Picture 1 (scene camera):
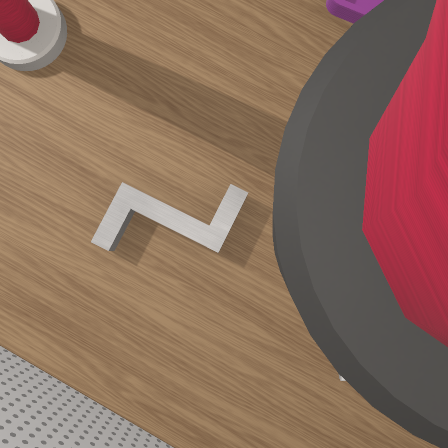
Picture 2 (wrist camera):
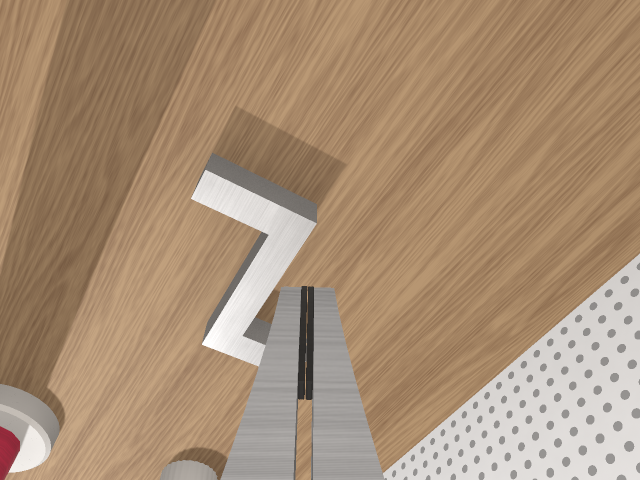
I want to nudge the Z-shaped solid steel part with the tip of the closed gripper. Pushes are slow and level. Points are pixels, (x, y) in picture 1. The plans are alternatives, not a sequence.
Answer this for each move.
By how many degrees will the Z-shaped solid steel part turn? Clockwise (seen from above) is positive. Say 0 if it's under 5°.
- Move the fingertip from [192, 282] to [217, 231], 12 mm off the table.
-17
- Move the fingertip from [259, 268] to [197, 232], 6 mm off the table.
0
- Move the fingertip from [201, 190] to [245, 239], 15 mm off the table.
21
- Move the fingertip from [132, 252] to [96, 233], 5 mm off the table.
15
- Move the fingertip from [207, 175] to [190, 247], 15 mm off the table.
26
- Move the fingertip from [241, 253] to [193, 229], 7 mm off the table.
0
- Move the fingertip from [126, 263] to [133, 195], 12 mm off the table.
19
